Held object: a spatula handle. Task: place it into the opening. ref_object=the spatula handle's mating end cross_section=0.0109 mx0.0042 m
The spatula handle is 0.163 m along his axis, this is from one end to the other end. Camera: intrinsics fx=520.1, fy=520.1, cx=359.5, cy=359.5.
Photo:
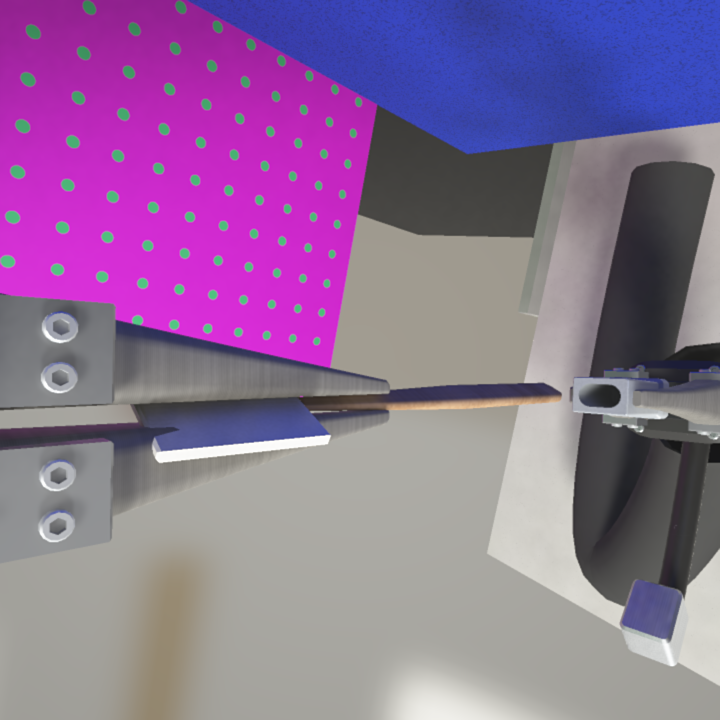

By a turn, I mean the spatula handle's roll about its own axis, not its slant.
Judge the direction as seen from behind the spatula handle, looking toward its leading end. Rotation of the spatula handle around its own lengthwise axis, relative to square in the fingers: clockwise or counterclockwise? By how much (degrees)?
29° clockwise
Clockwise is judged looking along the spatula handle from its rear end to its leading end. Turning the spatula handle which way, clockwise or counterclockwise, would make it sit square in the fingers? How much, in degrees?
29° counterclockwise
